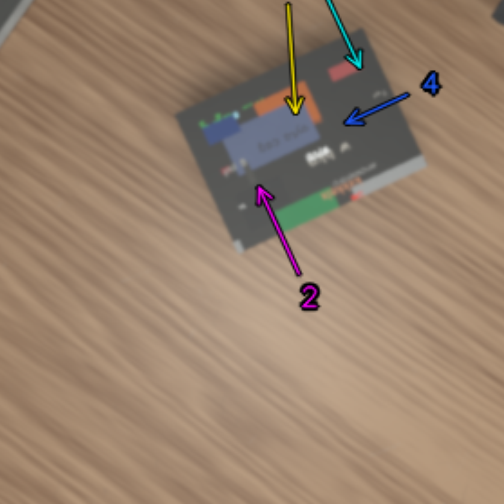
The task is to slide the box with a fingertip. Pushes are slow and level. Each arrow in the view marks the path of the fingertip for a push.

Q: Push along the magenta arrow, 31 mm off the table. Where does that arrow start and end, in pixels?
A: From [299, 274] to [259, 187]

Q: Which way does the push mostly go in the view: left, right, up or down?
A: up

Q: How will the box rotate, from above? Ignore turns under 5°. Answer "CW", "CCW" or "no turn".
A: CW
